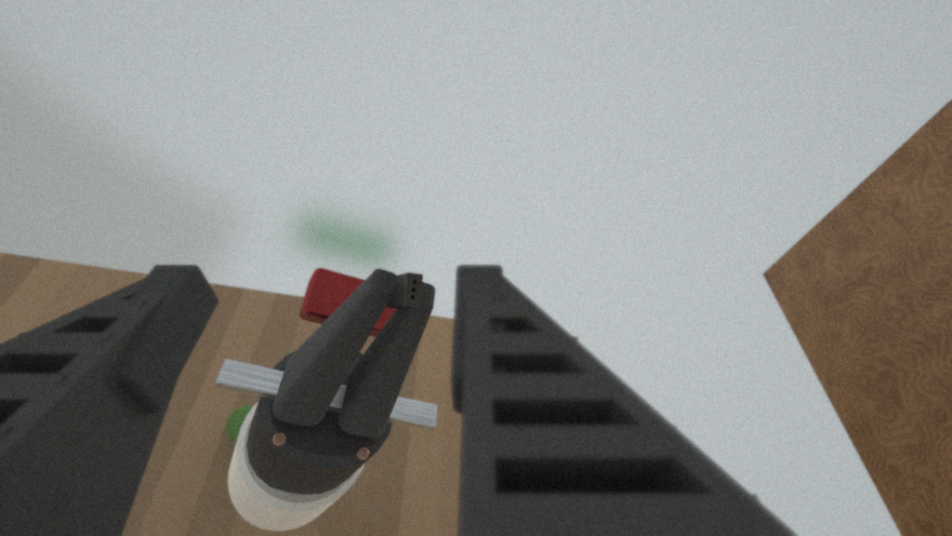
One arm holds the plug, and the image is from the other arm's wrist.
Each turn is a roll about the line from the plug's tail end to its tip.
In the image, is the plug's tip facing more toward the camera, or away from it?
Toward

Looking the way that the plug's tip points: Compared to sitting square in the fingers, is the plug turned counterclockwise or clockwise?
Clockwise
